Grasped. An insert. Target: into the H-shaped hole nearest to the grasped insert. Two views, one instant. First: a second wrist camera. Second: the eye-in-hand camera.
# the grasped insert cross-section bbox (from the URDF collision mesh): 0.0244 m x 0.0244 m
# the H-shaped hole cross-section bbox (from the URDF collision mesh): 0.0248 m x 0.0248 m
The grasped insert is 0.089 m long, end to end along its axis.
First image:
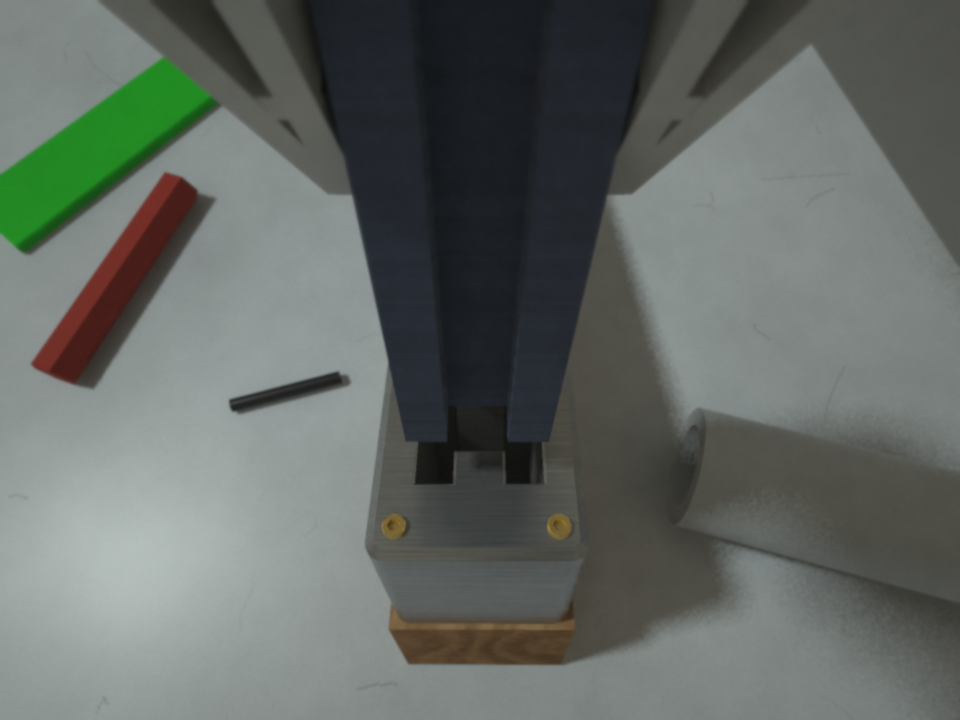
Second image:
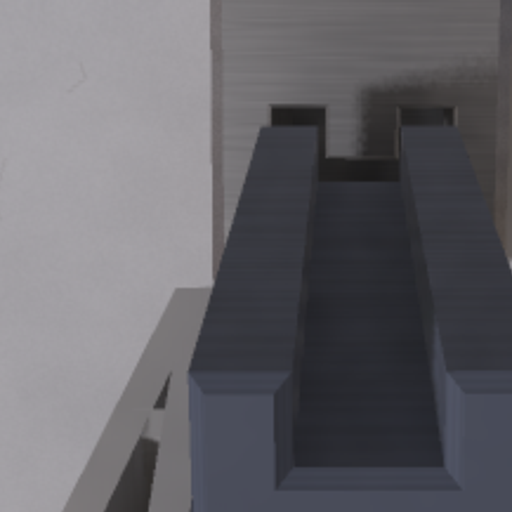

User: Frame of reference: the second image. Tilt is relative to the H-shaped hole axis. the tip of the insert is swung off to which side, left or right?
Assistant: left
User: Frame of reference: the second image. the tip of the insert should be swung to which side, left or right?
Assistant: right
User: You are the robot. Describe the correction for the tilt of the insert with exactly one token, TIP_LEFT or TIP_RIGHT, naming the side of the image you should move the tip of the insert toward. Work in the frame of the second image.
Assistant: TIP_RIGHT
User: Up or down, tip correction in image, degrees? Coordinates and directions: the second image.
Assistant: Down 4°
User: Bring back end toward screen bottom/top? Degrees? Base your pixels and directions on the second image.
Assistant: Toward screen top, 4°
